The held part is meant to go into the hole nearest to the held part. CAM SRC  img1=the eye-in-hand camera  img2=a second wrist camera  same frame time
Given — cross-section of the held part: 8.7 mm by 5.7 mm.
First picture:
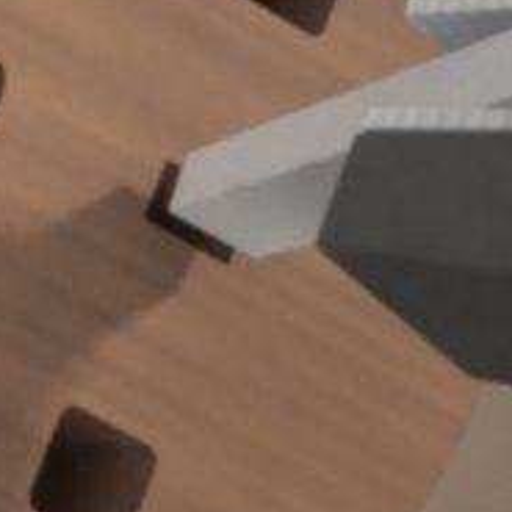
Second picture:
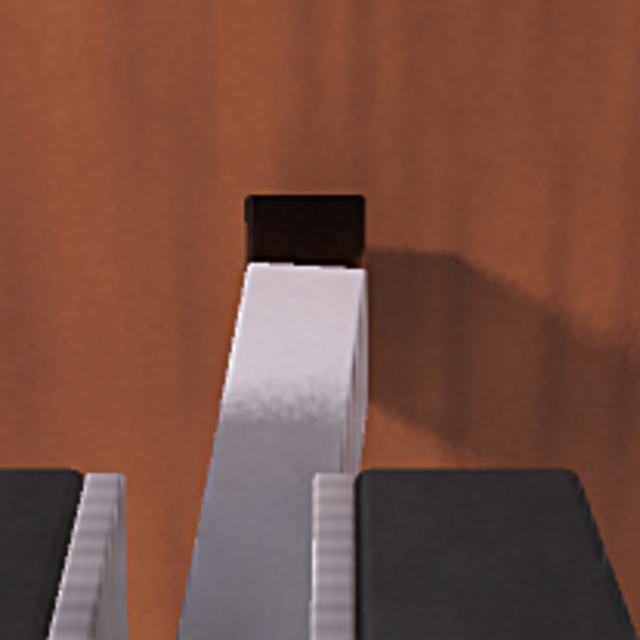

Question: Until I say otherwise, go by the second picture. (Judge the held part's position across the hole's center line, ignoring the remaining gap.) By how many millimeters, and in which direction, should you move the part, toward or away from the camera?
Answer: 1 mm toward the camera
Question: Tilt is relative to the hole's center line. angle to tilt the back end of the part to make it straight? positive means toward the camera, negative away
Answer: +2°
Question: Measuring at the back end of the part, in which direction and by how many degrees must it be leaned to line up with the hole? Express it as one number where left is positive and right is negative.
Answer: -5°
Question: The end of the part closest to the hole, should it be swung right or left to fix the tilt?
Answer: It should be swung left.
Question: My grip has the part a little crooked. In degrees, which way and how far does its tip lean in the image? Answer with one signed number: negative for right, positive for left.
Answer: -5°
